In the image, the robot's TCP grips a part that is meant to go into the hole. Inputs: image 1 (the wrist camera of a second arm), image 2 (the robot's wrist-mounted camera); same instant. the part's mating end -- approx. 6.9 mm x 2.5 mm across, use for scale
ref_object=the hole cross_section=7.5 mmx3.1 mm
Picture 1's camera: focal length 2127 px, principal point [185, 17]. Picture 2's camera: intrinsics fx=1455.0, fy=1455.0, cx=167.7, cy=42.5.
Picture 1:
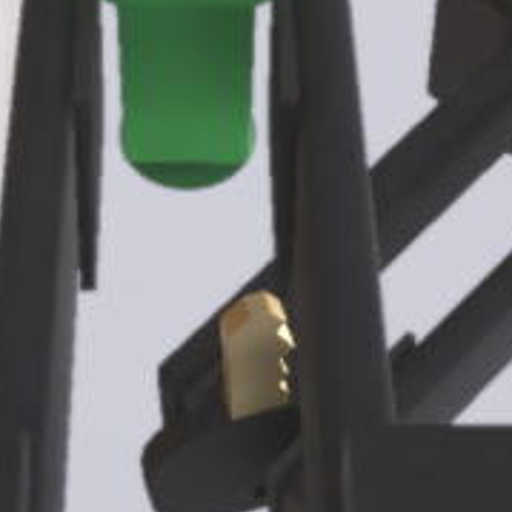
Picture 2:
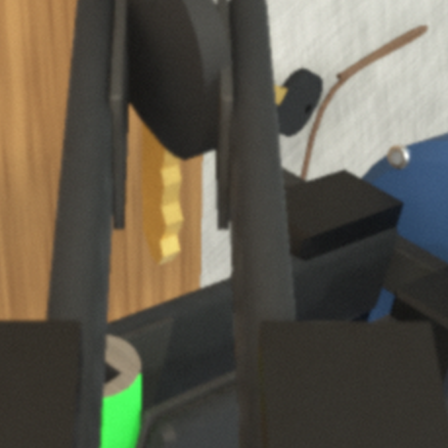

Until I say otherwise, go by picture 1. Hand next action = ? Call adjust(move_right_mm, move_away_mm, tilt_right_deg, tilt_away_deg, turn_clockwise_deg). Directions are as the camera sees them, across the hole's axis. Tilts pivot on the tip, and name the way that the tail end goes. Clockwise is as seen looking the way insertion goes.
adjust(-7.0, 6.0, -2, -3, -18)
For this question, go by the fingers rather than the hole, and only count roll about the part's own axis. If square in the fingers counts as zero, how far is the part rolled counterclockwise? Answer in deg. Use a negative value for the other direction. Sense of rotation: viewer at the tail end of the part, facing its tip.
29
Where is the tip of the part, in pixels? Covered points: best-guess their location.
[257, 304]
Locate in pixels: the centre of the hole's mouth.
[187, 132]
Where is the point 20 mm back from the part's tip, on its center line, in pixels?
[258, 388]
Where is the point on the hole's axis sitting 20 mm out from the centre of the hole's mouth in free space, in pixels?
[188, 245]
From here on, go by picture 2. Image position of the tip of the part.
[162, 257]
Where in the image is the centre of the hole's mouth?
[96, 365]
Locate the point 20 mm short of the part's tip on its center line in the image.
[162, 145]
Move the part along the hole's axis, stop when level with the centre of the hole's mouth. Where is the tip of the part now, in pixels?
[159, 368]
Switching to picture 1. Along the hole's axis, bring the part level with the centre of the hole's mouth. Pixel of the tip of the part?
[262, 188]
